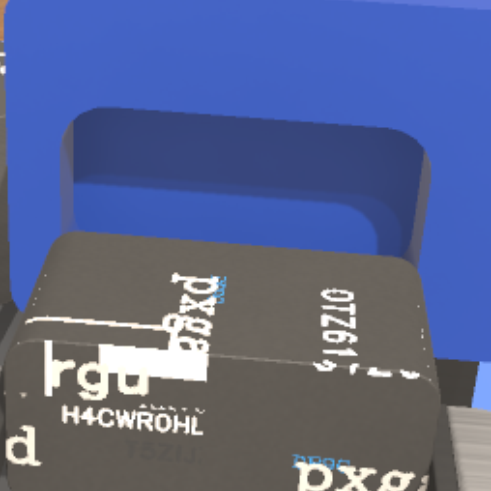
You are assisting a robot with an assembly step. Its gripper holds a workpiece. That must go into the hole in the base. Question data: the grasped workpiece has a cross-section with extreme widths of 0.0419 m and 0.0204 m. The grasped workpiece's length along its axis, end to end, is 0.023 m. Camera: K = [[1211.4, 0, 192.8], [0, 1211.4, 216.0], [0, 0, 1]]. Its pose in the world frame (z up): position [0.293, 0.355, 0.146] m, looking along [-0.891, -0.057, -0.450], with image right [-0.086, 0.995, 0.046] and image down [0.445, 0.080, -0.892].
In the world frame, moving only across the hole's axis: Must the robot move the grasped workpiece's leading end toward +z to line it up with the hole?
Yes
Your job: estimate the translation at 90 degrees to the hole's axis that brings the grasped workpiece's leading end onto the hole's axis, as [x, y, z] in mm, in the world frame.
[0.0, -0.1, 2.6]
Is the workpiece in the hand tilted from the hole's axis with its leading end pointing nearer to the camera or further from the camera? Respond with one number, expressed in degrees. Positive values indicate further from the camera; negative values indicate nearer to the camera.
0
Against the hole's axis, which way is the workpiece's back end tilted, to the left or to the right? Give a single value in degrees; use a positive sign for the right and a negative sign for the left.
0
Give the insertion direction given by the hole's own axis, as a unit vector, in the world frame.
[-1.00, 0.00, 0.00]
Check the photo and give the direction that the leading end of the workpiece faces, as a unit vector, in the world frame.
[-1.00, 0.00, 0.00]
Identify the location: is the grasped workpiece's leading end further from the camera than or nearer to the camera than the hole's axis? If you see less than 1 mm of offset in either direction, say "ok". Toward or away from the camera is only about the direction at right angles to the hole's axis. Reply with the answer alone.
Further
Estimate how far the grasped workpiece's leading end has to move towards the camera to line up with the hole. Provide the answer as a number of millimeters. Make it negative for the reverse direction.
+2.6
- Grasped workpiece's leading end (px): (229, 321)
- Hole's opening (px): (240, 210)
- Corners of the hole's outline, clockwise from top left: (60, 103), (438, 131), (411, 312), (60, 282)
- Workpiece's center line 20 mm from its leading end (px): (217, 426)
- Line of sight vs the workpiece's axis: 32°
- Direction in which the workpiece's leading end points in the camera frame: [0.09, -0.45, 0.89]
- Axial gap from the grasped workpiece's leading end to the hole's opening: 23.5 mm
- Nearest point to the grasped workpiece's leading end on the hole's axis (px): (230, 301)
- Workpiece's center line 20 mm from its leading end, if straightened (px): (217, 426)
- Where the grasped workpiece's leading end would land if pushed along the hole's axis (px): (240, 228)
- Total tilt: 0°
